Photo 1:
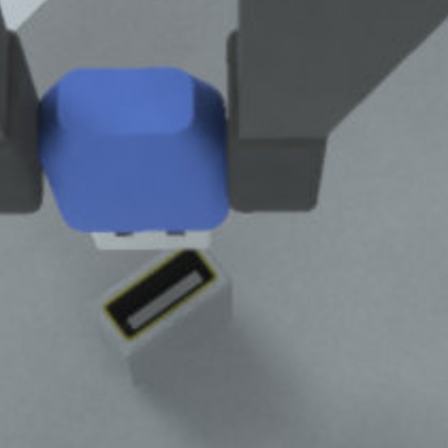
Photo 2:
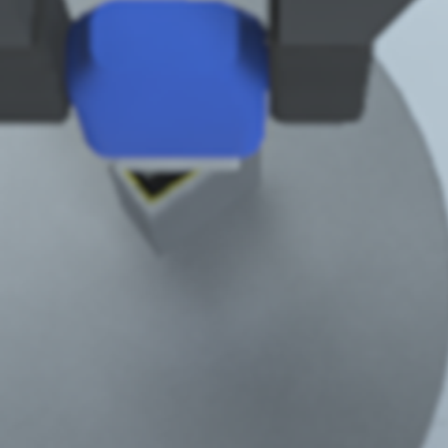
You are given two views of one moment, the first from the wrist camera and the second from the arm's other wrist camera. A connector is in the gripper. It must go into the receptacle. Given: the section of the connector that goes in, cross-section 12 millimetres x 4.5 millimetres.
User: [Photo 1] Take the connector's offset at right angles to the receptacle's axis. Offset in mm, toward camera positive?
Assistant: -3.4 mm
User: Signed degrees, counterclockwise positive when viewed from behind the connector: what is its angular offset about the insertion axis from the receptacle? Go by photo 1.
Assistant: -36
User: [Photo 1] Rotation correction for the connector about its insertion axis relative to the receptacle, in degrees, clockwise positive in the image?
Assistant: -36
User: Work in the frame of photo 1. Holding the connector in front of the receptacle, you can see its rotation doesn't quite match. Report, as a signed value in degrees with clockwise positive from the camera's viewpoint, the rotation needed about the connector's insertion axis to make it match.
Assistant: -36 degrees
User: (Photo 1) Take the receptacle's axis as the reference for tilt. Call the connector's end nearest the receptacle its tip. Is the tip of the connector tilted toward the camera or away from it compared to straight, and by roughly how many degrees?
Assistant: Toward the camera, 2°
